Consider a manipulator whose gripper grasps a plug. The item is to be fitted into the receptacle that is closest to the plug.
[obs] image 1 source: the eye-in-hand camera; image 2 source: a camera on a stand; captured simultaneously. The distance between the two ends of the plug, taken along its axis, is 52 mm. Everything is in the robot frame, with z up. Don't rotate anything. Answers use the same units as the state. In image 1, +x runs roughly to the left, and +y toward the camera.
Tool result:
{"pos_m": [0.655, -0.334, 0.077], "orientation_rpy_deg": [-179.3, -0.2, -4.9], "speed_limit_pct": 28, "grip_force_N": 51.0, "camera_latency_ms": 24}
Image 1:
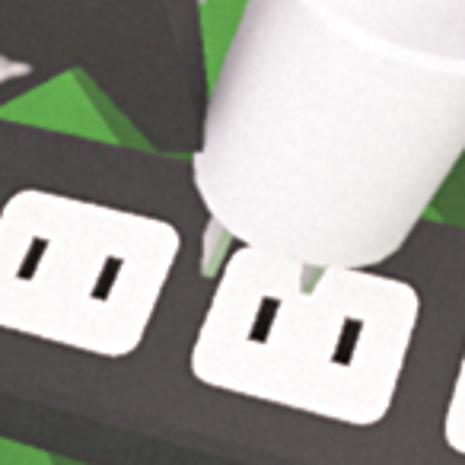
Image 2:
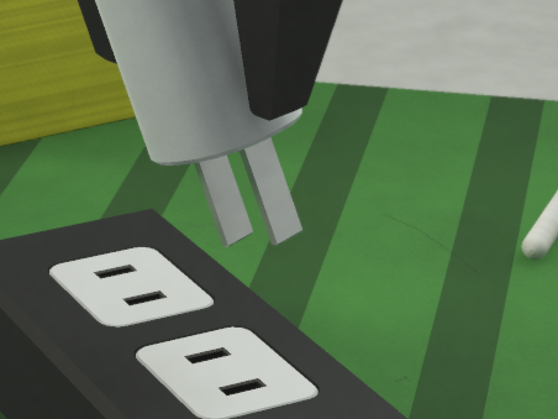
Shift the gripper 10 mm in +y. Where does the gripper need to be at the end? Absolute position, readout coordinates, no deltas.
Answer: [0.655, -0.324, 0.077]
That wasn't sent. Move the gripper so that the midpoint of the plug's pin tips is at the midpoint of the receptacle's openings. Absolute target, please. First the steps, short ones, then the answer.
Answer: Now at [0.655, -0.334, 0.077]
Move by [-0.005, -0.004, -0.026]
x: 0.655 - 0.005 = 0.650
y: -0.334 - 0.004 = -0.338
z: 0.077 - 0.026 = 0.051
=> [0.650, -0.338, 0.051]
